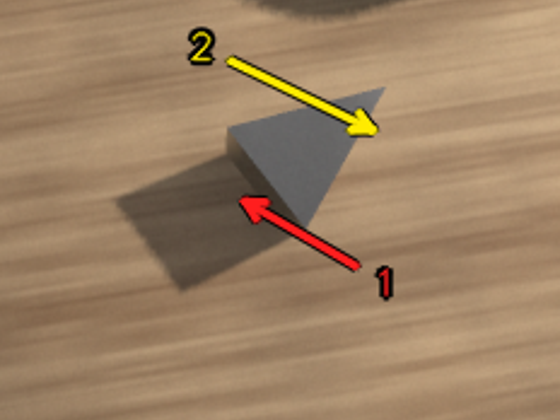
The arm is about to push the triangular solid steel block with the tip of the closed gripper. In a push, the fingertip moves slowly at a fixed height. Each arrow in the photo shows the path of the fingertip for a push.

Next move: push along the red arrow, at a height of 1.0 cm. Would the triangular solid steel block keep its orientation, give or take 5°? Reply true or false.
false
